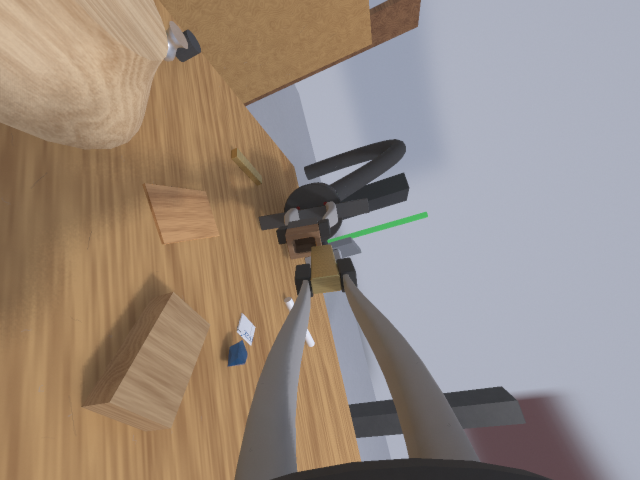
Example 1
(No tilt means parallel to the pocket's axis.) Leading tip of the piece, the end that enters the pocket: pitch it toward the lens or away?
Toward the lens
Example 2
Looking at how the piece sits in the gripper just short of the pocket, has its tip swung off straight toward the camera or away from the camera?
Its tip has swung 6° away from the camera.
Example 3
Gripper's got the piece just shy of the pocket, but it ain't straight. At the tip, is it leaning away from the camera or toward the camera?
Away
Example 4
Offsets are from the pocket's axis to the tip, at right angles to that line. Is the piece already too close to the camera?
No
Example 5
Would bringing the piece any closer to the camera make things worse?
No
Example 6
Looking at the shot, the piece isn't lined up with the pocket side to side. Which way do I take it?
Left
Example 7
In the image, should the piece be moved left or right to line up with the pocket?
Left
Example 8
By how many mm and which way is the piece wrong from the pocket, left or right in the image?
12 mm right
